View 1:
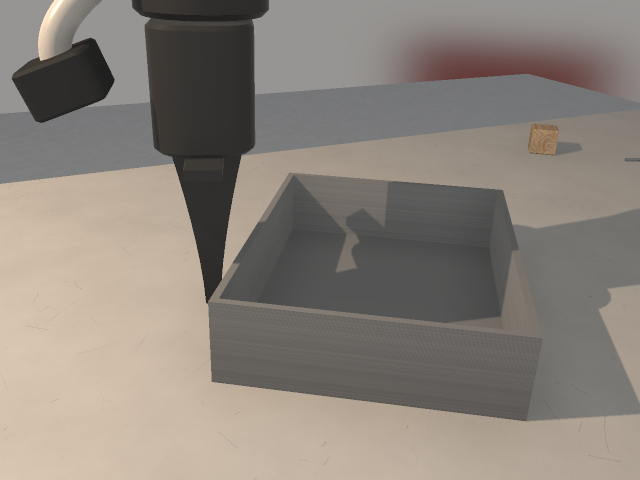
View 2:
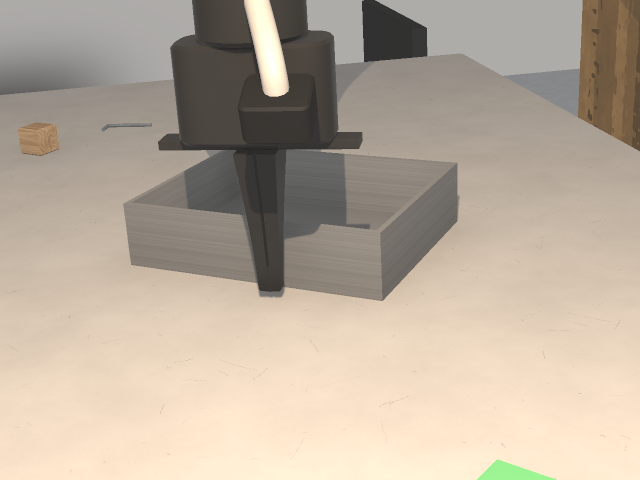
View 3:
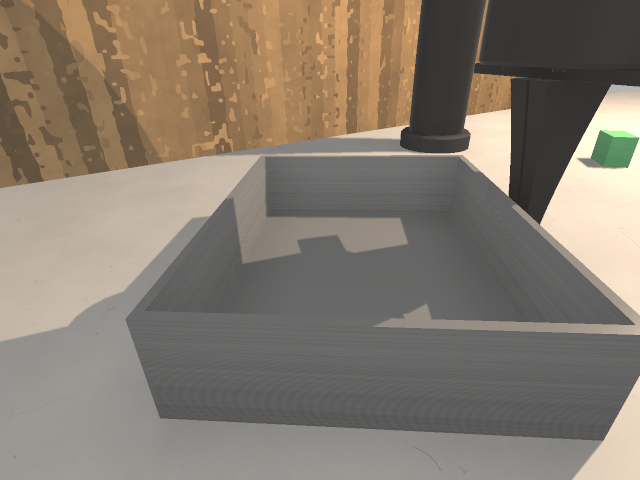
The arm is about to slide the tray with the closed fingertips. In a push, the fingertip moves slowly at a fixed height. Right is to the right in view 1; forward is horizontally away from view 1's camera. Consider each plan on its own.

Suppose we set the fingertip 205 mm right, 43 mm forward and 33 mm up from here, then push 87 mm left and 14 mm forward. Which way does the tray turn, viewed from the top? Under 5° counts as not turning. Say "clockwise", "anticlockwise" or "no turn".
anticlockwise

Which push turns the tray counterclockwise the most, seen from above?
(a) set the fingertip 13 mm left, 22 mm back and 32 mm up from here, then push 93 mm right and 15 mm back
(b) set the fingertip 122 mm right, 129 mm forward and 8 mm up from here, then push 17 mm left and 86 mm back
(a)

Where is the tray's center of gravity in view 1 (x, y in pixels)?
(380, 282)
